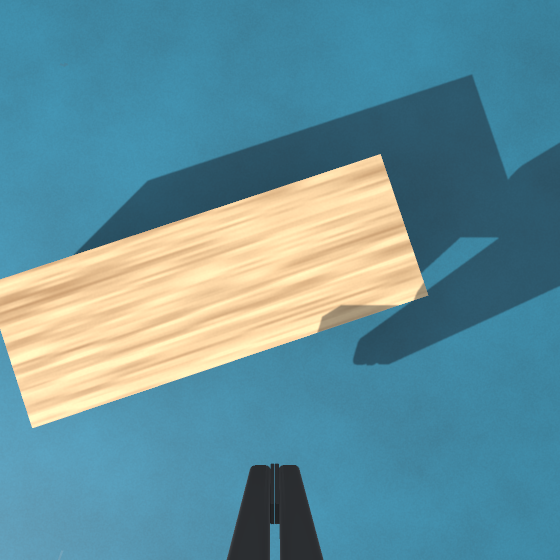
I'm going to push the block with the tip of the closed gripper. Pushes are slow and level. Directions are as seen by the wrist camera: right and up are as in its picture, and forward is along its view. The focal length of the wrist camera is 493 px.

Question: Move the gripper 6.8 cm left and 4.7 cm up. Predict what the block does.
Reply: It slides, and turns clockwise by about 20° (seen from above).
